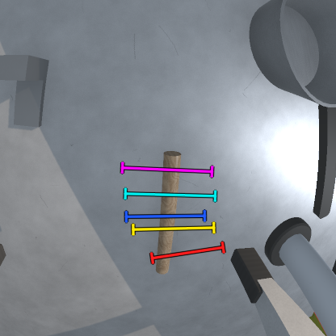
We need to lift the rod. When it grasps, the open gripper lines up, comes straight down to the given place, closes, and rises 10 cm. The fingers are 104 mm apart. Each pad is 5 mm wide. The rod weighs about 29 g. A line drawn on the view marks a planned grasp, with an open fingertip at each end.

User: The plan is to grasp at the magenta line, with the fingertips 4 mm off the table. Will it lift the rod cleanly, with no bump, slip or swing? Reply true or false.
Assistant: true
